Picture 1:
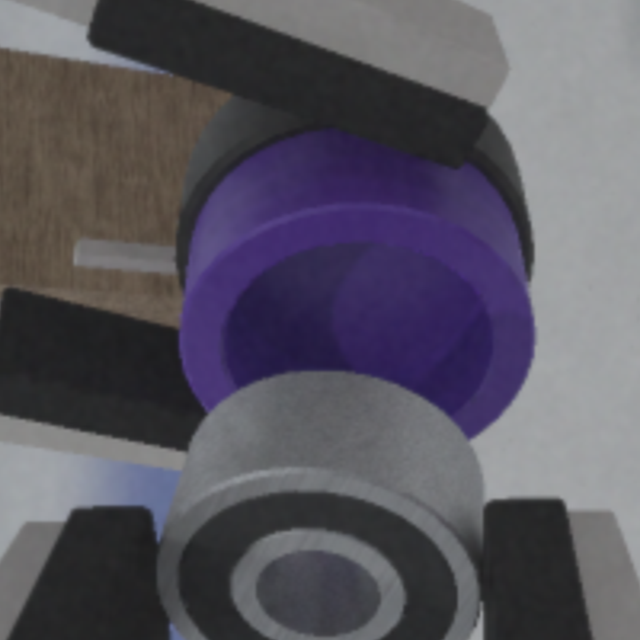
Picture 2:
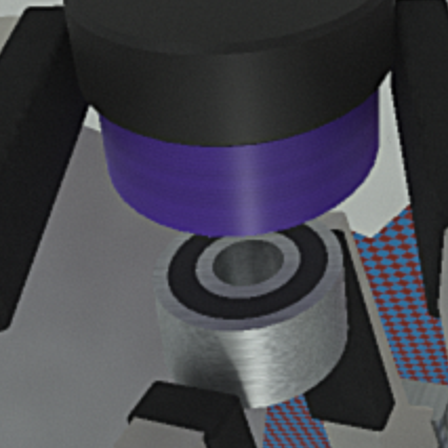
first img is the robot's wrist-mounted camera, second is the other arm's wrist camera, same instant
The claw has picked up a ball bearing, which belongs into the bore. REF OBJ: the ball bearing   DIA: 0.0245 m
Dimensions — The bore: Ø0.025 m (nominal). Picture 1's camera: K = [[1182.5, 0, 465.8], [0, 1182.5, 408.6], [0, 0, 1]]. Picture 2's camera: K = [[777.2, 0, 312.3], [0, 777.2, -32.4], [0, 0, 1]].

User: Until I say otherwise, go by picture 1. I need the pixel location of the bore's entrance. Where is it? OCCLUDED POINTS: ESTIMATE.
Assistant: [360, 354]

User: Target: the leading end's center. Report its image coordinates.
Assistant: [335, 491]

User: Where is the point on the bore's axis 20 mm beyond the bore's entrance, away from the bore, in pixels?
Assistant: [366, 517]

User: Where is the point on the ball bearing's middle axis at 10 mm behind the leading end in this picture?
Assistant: [320, 580]

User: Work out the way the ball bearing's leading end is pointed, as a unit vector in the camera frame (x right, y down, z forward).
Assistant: [0.03, -0.62, 0.79]

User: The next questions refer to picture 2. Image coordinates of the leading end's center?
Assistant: [248, 261]

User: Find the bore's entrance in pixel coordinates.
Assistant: [244, 140]

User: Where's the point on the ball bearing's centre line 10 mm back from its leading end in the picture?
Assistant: [255, 325]

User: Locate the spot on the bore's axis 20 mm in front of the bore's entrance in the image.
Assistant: [254, 261]

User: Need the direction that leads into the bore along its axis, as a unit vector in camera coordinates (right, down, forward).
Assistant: [-0.03, -0.91, -0.42]

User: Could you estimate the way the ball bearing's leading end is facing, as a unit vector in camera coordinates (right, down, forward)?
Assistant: [-0.07, -0.96, -0.29]

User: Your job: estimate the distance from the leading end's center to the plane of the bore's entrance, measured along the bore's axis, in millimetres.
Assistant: 17.5

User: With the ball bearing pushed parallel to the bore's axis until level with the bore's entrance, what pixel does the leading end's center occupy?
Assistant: [239, 153]

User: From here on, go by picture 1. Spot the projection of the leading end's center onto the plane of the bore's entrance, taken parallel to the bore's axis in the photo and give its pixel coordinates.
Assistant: [334, 350]

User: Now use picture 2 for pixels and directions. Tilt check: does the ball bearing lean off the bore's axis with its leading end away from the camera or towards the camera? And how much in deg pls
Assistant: 9° away

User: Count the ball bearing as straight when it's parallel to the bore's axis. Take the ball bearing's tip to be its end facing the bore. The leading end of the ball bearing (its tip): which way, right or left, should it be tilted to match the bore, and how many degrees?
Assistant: Right, 2°

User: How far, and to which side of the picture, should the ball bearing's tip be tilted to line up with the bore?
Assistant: 2° to the right

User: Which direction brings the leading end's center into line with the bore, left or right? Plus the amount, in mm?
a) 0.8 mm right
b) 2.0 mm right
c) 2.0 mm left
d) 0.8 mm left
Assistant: a

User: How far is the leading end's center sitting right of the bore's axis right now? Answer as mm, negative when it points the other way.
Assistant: -0.8

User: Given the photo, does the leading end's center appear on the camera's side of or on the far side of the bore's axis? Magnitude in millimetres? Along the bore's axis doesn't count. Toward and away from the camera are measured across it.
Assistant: 2.4 mm to the camera's side
